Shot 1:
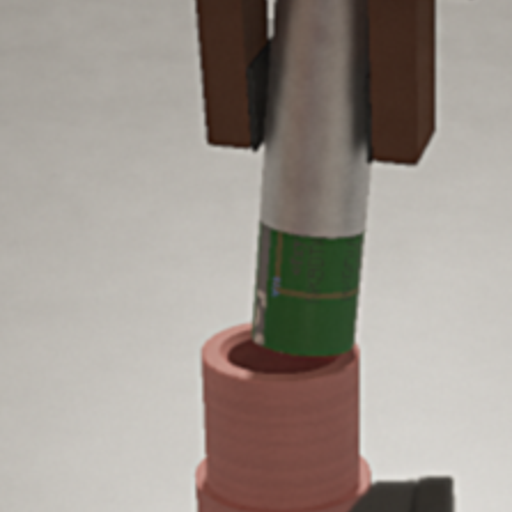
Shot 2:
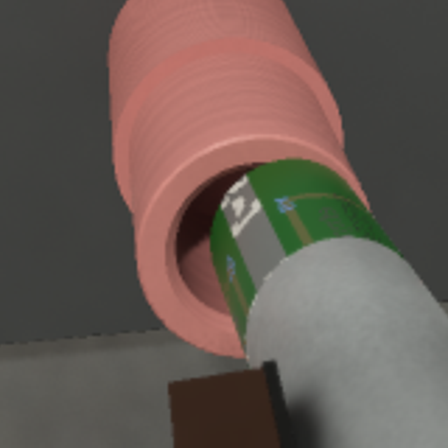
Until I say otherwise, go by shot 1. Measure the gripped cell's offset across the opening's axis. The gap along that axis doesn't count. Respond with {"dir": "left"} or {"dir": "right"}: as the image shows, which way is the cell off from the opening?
{"dir": "right"}

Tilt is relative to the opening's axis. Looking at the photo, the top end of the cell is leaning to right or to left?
right

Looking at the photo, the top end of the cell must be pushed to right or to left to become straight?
left

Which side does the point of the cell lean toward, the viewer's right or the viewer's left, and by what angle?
The viewer's left, 5.2°

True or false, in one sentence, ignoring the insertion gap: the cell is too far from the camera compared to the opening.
True, it is too far from the camera.

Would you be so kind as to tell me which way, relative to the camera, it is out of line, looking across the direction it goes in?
Away from the camera

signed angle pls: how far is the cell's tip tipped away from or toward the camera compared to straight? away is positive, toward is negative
-5.7°

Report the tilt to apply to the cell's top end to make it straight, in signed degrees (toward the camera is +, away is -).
+5.7°

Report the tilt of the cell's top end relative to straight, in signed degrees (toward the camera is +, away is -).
-5.7°
